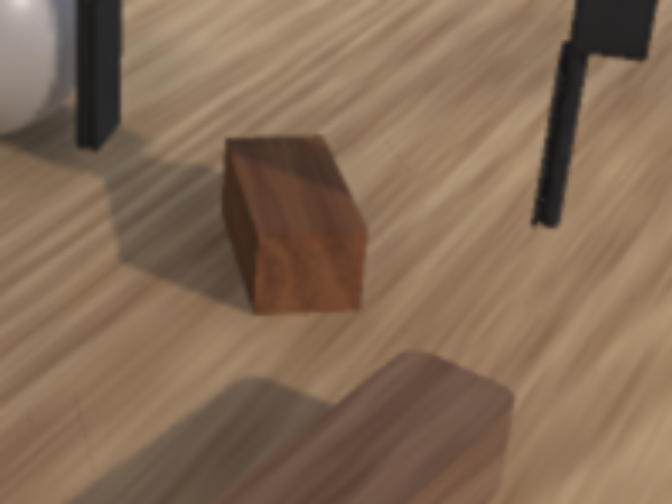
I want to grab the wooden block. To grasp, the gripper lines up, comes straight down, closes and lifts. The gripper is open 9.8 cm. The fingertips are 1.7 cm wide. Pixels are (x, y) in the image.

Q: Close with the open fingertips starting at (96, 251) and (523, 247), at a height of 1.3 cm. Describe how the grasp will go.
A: It's held firmly, and lifts cleanly.
